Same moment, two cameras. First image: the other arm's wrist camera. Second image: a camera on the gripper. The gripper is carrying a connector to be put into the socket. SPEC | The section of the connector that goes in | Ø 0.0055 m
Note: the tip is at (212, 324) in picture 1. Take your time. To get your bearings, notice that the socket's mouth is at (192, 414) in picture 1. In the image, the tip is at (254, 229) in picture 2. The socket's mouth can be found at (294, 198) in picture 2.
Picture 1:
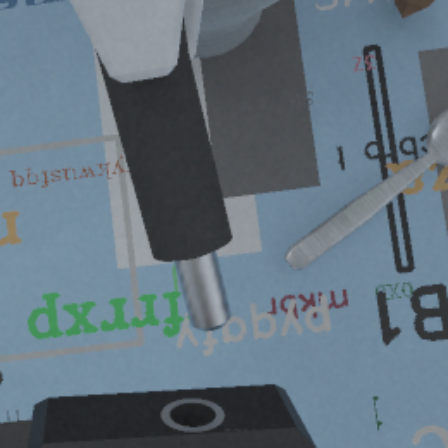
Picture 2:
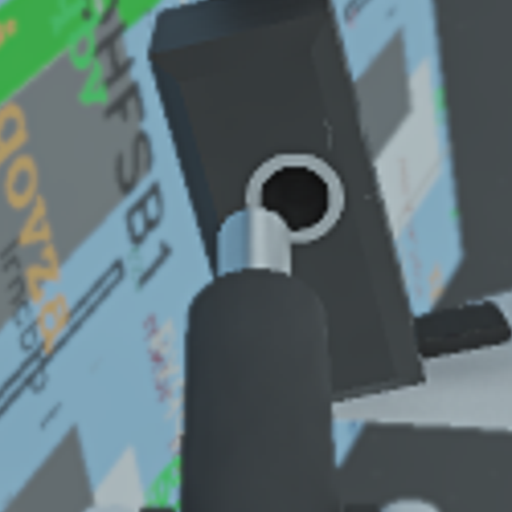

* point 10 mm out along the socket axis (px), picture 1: (192, 345)
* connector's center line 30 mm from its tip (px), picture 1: (153, 94)
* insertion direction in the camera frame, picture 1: [0.01, 0.94, 0.33]
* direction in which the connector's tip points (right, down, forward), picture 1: [0.25, 0.92, 0.31]
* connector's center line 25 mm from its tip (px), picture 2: (258, 463)
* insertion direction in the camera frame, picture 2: [0.02, -0.29, 0.96]
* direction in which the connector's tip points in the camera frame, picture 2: [0.00, -0.51, 0.86]
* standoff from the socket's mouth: 11.6 mm
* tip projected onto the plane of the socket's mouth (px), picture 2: (255, 174)
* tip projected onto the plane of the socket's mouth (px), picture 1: (211, 403)
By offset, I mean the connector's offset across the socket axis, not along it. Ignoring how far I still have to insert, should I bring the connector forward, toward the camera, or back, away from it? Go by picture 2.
I should bring it back.
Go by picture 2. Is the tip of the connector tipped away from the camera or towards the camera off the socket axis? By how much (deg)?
towards, 13.9 deg
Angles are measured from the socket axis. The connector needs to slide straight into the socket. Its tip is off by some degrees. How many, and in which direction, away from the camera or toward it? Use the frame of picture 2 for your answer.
13.9 degrees, toward the camera.
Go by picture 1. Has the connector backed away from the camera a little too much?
Yes
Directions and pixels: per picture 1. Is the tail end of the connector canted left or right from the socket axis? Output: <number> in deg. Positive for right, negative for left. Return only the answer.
-14.0
